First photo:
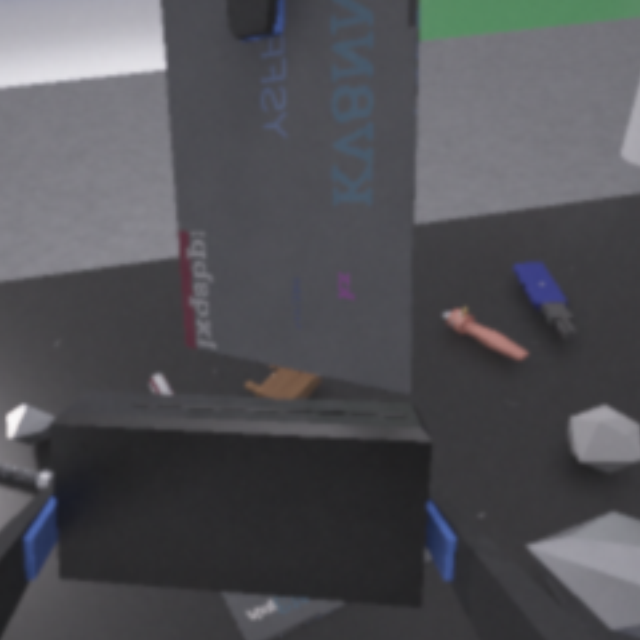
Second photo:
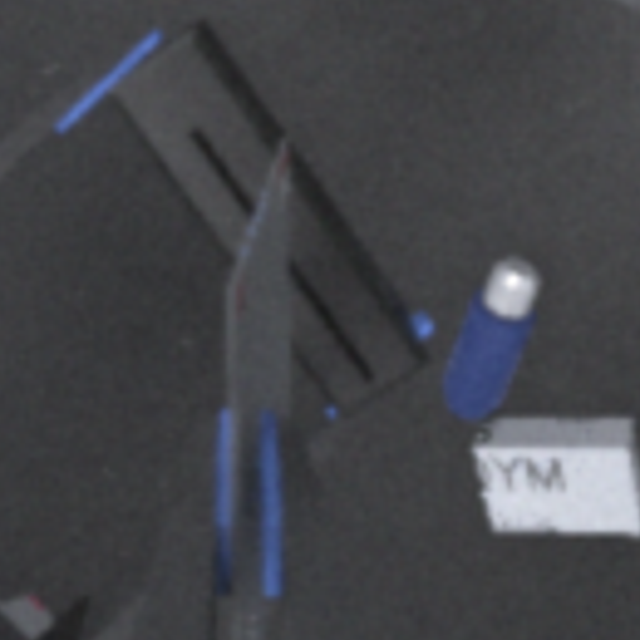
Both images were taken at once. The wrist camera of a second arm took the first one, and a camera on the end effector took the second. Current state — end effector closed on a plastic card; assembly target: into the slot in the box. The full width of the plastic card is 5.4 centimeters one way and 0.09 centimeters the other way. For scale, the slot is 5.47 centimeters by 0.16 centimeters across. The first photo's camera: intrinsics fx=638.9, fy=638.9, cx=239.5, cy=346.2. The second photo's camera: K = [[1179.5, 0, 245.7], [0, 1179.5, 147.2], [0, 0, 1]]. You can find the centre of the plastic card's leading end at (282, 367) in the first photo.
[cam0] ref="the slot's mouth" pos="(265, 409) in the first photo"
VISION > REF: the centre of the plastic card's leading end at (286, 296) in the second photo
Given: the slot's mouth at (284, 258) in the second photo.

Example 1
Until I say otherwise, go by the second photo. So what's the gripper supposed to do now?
Swing the plastic card's back end 4.8 deg to the right, pivoting on its tip. Twist it 34.4 deg anticlockwise, as seen from its back end. Move the plastic card 4.1 mm toward the viewer. Then push it straight in.
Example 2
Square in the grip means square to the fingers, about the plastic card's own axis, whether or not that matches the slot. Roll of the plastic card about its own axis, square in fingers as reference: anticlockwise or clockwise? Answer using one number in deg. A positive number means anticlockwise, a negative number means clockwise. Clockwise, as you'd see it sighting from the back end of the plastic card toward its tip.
0.1
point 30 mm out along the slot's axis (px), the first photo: (266, 260)
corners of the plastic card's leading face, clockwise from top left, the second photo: (283, 146), (288, 146), (290, 439), (284, 439)
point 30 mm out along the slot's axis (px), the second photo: (288, 308)
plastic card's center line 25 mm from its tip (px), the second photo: (276, 346)
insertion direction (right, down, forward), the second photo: [0.01, -0.16, 0.99]
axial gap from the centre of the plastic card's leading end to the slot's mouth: 9.5 mm
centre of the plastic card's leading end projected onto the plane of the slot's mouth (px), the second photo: (285, 280)
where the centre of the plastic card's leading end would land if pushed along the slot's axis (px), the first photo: (282, 413)
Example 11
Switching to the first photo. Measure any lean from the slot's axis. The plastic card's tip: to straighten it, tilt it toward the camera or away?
Toward, by 4.2°.
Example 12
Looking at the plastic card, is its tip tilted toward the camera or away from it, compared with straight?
away
